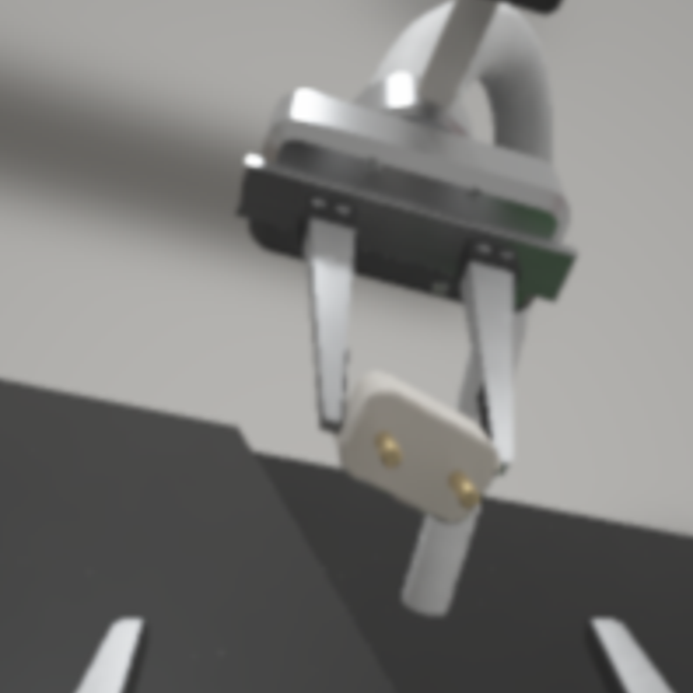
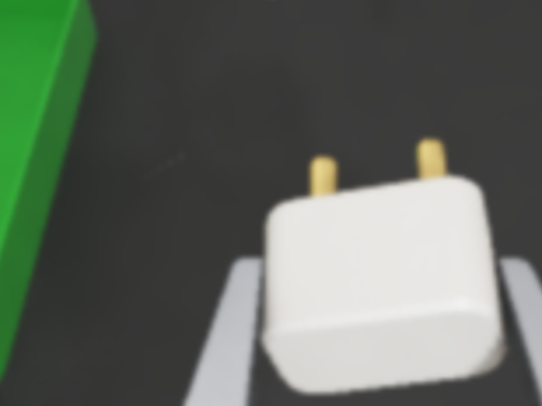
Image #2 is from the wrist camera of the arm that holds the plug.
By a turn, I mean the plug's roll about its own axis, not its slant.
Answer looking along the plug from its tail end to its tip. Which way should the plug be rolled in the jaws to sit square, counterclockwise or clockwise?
clockwise
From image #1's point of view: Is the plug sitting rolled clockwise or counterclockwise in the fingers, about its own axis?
clockwise
